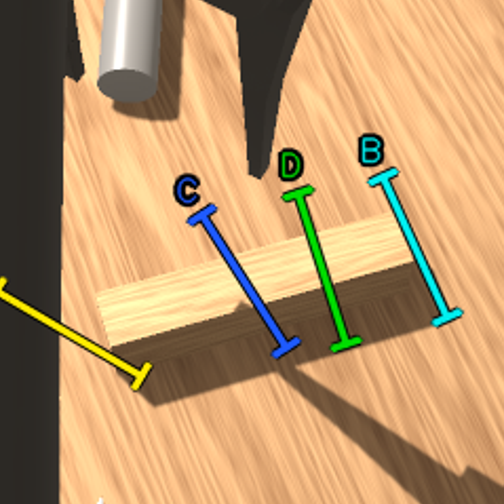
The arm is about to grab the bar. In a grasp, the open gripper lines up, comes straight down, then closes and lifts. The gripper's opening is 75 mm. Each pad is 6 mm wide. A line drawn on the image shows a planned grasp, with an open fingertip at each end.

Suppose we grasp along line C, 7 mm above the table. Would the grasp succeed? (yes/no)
yes
